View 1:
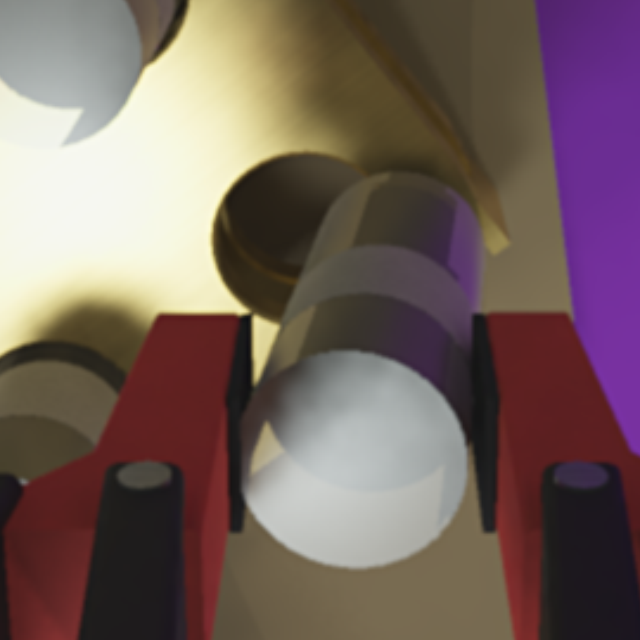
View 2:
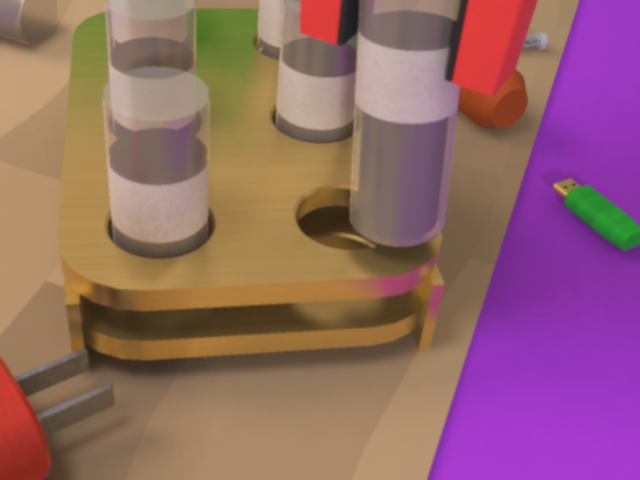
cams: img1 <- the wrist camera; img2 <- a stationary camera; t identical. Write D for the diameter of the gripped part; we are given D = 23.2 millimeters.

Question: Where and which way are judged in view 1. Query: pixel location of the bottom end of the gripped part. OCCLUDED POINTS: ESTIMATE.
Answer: [401, 250]
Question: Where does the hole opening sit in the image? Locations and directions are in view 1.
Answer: [304, 241]
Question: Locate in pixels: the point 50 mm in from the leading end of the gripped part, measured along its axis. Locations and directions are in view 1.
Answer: [366, 394]
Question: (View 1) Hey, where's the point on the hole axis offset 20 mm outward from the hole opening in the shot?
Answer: [299, 296]
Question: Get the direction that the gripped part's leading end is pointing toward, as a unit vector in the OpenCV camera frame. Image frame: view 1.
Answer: [0.10, -0.23, 0.97]
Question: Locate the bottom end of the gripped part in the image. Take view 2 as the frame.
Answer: [396, 222]
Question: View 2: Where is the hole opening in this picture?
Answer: [345, 216]
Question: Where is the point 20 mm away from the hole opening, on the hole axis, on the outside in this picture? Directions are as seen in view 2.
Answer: [354, 150]
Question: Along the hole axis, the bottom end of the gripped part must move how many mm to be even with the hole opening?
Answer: 4 mm
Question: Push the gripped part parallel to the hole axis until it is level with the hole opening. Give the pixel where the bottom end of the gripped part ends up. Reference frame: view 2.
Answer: [394, 234]
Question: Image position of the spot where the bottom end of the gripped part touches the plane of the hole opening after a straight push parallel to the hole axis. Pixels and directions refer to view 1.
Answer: [401, 240]
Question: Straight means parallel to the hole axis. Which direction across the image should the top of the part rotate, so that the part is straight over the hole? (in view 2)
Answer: Right
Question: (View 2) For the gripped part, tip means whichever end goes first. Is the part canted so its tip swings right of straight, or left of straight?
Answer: Right
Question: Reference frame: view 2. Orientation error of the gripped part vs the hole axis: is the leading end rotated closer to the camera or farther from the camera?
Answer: Closer
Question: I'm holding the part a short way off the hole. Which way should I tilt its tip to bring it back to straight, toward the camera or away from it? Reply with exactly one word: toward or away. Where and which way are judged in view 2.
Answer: away
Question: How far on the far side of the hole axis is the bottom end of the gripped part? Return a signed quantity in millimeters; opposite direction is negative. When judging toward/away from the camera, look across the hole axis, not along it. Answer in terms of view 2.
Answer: -4
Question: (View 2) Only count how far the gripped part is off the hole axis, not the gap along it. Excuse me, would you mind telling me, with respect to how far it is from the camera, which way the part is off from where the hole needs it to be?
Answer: Too near the camera
